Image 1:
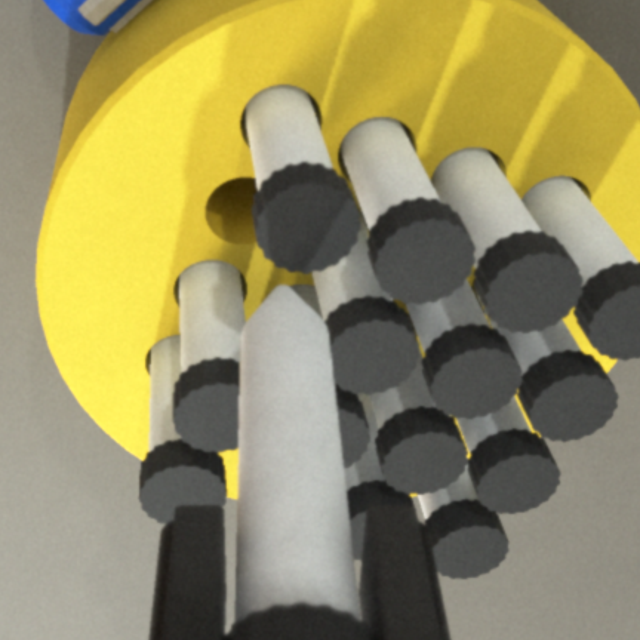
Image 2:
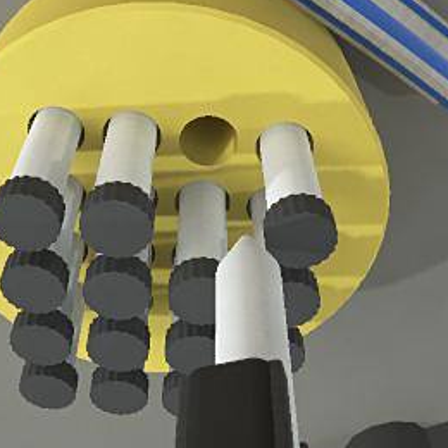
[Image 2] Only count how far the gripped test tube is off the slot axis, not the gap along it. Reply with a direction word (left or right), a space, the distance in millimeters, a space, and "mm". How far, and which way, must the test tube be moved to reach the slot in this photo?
left 8 mm
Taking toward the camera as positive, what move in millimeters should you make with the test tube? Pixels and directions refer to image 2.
2 mm
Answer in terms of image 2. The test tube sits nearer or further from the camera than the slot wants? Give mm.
Further, 2 mm.
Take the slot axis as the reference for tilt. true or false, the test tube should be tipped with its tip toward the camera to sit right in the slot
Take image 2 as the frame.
true
